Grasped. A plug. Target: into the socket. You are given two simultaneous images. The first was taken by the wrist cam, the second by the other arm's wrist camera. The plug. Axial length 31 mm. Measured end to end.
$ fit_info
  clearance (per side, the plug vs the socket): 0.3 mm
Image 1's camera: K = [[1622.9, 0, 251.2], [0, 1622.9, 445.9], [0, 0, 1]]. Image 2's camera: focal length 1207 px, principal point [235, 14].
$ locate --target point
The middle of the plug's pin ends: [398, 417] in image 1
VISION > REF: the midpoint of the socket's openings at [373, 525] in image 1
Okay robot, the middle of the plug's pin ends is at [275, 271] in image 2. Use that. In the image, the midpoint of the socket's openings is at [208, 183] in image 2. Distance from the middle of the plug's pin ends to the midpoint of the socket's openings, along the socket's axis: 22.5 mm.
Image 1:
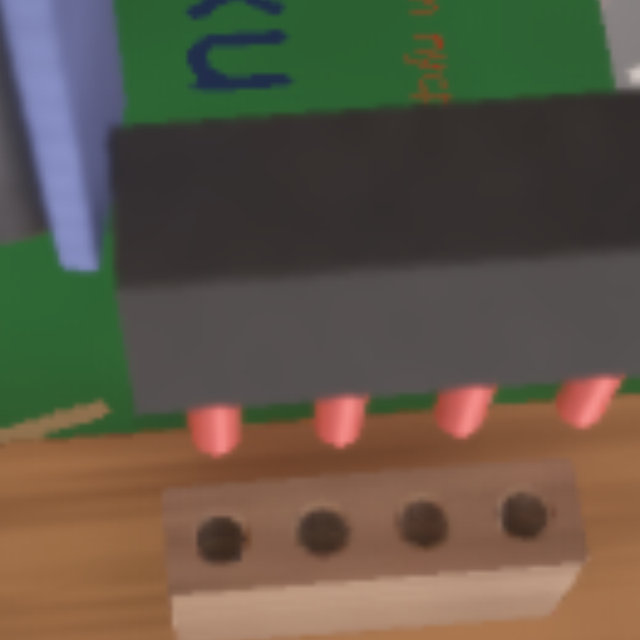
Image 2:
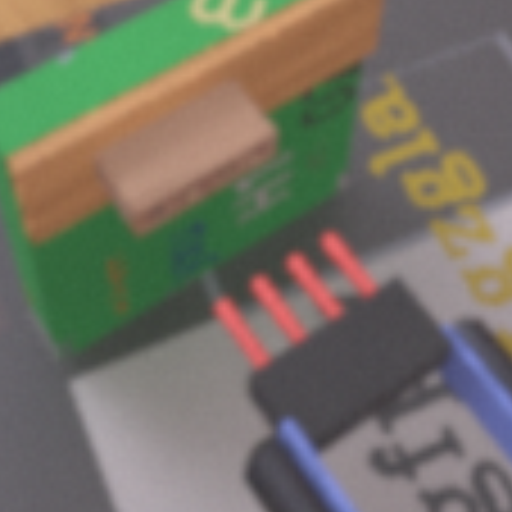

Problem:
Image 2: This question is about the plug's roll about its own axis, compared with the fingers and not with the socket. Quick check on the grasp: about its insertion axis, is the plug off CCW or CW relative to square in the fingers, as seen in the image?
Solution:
CCW

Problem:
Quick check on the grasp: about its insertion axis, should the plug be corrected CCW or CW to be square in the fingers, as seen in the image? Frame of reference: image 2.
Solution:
CW

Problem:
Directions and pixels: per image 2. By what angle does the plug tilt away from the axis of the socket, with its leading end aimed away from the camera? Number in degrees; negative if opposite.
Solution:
0

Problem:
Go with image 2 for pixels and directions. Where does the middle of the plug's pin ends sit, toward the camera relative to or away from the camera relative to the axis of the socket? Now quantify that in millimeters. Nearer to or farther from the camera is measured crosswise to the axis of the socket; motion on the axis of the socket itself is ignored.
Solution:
0 mm
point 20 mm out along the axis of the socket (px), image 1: [395, 430]
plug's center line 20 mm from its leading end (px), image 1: [430, 279]
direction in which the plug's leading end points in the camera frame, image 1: [0.00, 0.36, 0.93]
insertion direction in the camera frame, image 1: [0.00, 0.36, 0.93]
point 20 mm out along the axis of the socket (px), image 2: [267, 261]
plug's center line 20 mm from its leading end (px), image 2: [341, 357]
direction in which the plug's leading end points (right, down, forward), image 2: [-0.56, -0.64, 0.52]
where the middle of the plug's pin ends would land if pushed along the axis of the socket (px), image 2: [208, 183]
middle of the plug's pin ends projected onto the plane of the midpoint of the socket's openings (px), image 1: [372, 526]
